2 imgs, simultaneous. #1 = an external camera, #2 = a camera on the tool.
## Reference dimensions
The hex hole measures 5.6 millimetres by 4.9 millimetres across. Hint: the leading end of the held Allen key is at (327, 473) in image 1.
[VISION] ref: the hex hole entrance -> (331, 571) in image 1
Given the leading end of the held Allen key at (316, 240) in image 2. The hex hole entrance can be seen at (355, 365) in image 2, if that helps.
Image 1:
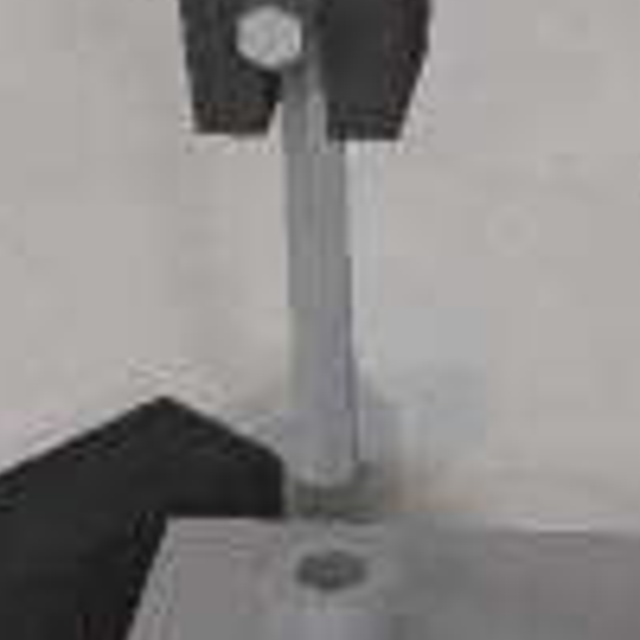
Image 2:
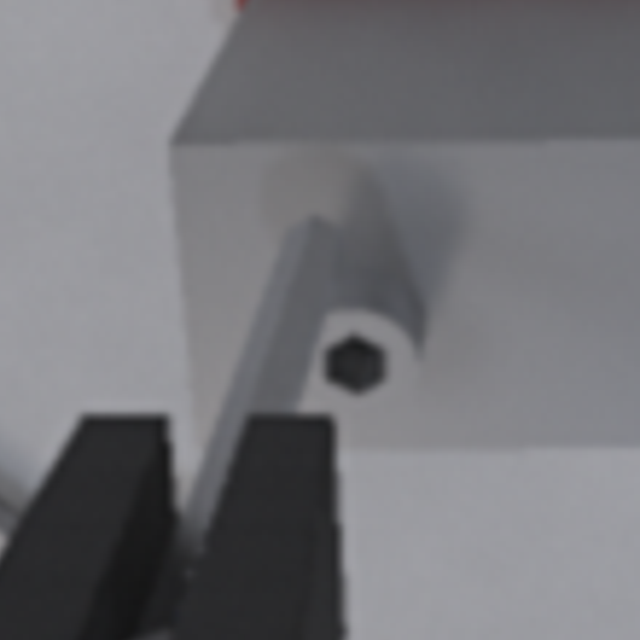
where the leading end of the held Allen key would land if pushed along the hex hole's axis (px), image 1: (327, 487)
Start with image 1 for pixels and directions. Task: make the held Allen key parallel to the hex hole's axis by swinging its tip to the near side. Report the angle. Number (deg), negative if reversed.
0.0
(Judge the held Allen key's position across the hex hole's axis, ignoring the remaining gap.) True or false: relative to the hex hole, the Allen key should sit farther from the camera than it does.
False
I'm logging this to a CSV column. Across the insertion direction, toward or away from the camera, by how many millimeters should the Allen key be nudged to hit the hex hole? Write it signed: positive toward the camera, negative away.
11.6
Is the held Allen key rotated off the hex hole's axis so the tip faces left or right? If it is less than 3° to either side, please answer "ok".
ok
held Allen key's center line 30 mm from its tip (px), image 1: (313, 105)
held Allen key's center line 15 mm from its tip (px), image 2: (275, 364)
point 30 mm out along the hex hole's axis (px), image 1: (317, 196)
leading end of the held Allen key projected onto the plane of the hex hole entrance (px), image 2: (319, 232)
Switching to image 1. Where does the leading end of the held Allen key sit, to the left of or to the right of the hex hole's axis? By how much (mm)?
left, 0.1 mm
